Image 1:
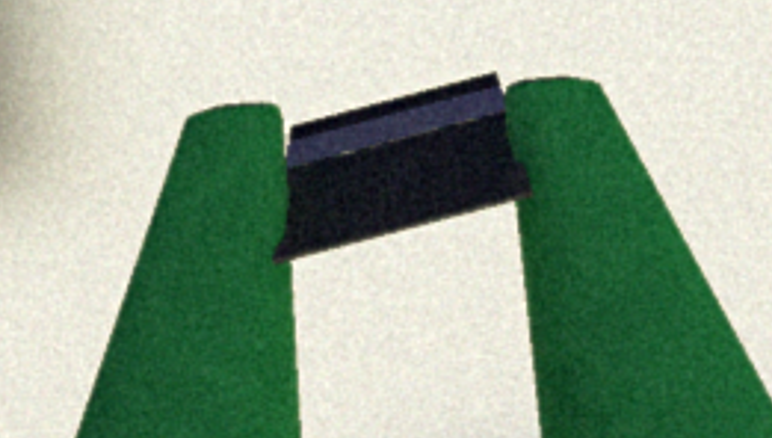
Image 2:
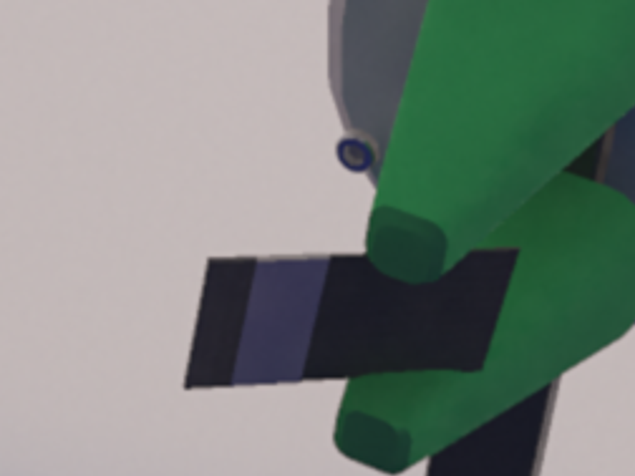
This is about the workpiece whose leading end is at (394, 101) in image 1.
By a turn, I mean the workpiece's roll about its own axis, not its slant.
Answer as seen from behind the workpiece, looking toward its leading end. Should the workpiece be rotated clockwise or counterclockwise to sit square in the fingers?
clockwise

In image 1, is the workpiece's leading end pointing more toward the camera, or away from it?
away

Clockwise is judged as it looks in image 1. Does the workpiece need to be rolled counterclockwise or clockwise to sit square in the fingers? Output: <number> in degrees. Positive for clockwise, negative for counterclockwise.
+10.3

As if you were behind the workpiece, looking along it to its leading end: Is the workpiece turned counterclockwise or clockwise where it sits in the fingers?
counterclockwise

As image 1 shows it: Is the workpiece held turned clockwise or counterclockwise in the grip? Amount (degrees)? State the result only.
counterclockwise, 10.3°
